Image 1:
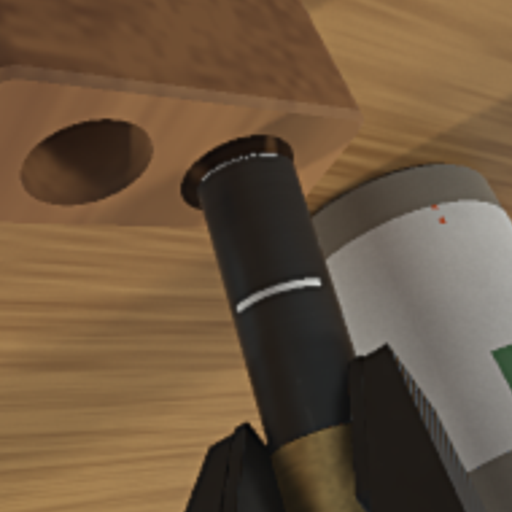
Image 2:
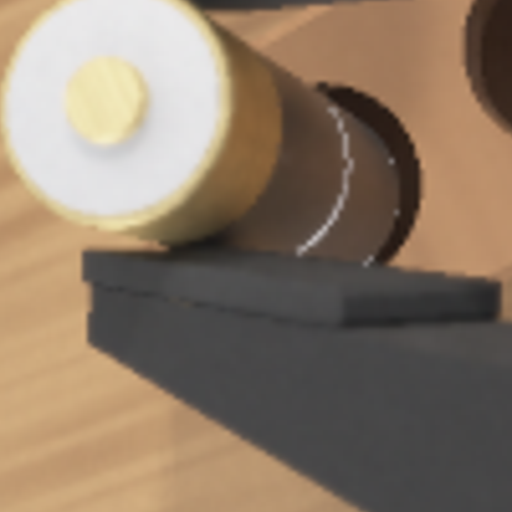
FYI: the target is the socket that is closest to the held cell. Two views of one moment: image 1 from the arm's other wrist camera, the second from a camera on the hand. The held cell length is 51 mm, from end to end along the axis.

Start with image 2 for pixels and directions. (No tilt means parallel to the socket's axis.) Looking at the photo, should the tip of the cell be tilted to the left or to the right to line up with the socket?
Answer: To the left.
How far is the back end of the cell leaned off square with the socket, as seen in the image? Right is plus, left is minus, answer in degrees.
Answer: -4.0°
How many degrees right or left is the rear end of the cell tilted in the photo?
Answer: 4.0° left.
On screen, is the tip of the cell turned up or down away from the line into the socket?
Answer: down
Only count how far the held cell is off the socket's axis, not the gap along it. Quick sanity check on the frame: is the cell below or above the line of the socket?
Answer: Below
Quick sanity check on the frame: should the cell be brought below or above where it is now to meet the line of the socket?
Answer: Above
